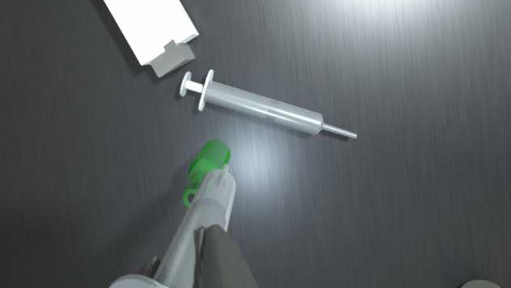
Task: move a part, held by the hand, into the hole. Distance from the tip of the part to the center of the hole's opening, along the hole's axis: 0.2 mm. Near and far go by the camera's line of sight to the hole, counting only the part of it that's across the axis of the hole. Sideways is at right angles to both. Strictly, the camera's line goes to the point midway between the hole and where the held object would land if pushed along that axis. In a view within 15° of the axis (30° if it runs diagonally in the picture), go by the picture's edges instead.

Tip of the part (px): (225, 167)
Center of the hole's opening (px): (192, 198)
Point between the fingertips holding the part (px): (189, 254)
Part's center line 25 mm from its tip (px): (218, 186)
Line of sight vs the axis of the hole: 28°
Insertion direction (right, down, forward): [0.16, -0.07, 0.99]
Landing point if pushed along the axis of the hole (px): (225, 166)
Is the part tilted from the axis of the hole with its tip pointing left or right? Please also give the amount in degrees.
0°
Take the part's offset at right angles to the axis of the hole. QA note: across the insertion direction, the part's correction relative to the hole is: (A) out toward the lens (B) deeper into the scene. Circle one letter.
B
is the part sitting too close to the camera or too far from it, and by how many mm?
too close to the camera, 22.9 mm
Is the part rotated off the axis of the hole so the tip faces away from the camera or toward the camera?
Away
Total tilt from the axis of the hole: 2°
